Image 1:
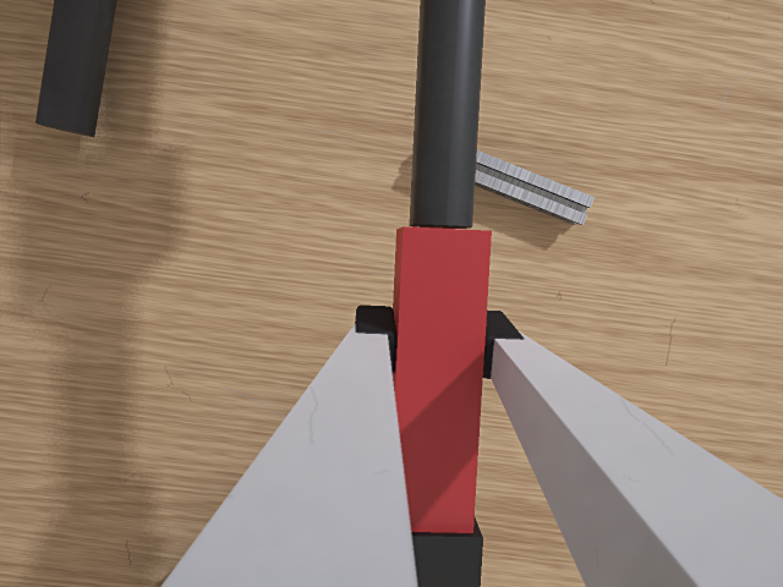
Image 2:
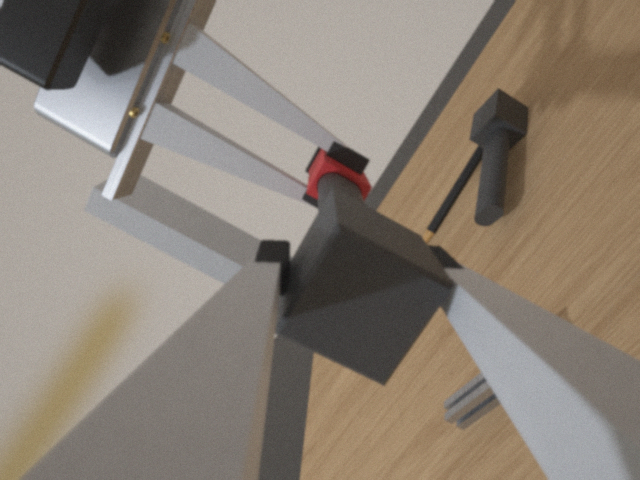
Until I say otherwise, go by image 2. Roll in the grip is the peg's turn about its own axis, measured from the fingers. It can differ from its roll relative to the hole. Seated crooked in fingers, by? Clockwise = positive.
+26°

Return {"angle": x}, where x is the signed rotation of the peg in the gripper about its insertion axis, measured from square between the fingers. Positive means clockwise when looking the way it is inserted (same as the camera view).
{"angle": 26}

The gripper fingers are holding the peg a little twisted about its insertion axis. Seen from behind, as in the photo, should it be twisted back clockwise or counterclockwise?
Counterclockwise
